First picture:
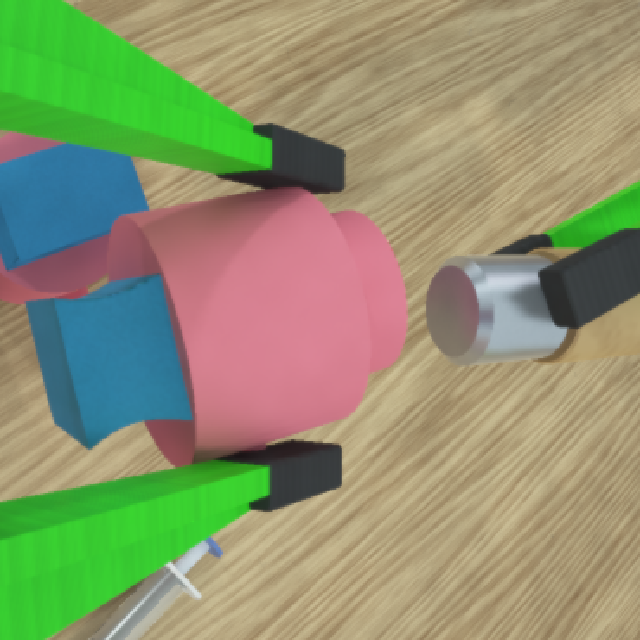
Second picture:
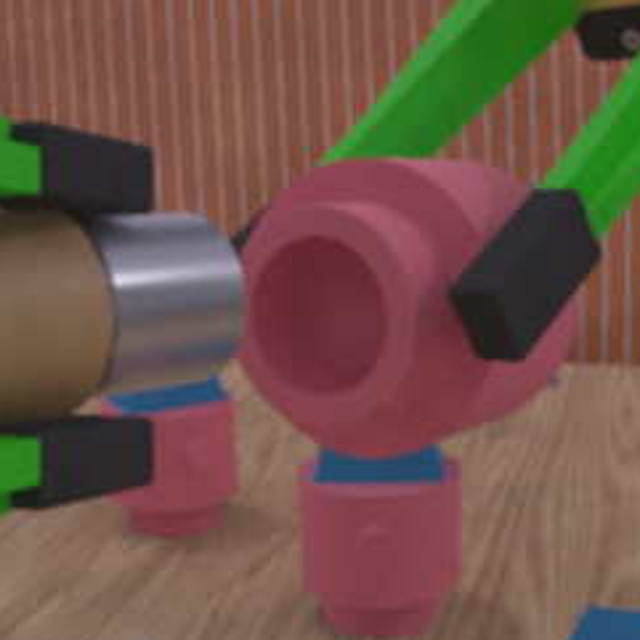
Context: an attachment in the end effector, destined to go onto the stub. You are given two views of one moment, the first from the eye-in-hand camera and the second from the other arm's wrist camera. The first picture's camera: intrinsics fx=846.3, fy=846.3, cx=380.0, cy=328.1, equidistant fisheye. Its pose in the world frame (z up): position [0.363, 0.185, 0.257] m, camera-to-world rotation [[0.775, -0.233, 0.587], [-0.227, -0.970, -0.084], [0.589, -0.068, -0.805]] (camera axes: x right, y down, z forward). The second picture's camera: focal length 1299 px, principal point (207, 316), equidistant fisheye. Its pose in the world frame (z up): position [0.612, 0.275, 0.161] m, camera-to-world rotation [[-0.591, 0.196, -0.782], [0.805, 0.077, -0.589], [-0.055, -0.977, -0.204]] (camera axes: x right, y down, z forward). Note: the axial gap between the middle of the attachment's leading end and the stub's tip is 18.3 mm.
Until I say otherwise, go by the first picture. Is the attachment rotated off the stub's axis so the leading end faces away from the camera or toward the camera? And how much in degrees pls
0 degrees

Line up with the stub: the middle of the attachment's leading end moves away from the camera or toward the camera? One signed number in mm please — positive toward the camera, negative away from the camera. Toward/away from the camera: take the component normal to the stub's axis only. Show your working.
The first picture: leading end at (362, 290), stub at (451, 311)
The second picture: leading end at (317, 316), stub at (196, 296)
Let g be the gap along the axis, d the offset away from the first picture's camera, and s the offset downward in the first picture
s ≈ -5.0 mm
In the first picture it looks 17.2 mm out along the axis: 0.81 g + 0.59 d + 0.01 s = 17.2
In the second picture it looks 4.7 mm across the axis (down is positive): 0.99 d - 0.11 s = 4.7
Solving: g = 18.2 mm, d = 4.2 mm
Answer: 4.2

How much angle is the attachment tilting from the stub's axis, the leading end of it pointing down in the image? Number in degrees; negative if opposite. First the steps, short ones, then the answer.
Leading end at (362, 290)
50 mm back along its center line: (116, 351)
If it were straight, that would be at (109, 301)
The difference has a component of 50.7 px down in the image
At about 5.83 px/mm, that's 50.7 / 5.83 = 8.7 mm
Its back end leans asin(8.7 / 50) = 10° that way, so its leading end points up in the image
Answer: -10
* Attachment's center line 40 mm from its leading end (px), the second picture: (443, 295)
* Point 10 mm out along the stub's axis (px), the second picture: (249, 290)
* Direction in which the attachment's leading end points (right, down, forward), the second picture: [-0.60, 0.09, -0.79]
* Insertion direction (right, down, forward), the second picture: [-0.73, 0.09, -0.68]
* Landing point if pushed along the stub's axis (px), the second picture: (223, 328)
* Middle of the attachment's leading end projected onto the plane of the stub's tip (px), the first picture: (438, 287)
